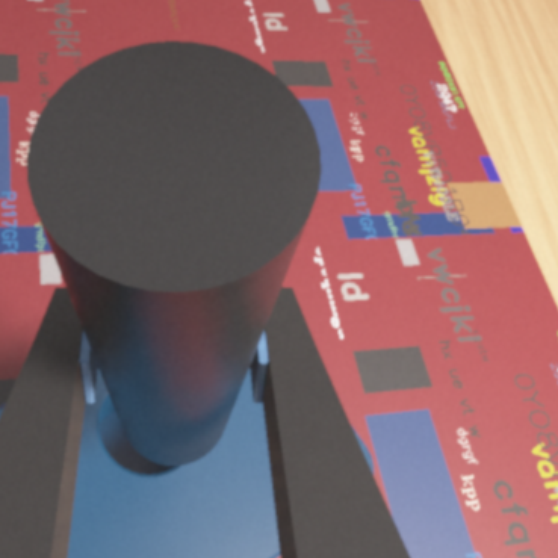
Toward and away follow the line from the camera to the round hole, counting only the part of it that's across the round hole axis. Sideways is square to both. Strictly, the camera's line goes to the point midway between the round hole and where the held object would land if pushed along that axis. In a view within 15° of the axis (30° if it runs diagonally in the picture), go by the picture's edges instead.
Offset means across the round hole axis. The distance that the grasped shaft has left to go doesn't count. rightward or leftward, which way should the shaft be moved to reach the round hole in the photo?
leftward
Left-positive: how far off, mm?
-4 mm
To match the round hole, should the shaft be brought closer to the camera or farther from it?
Farther
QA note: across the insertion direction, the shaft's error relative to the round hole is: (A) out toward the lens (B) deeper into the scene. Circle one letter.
A
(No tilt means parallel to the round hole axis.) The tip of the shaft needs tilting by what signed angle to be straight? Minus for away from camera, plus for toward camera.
+8.8°
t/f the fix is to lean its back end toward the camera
false
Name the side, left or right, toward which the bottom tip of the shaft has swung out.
right
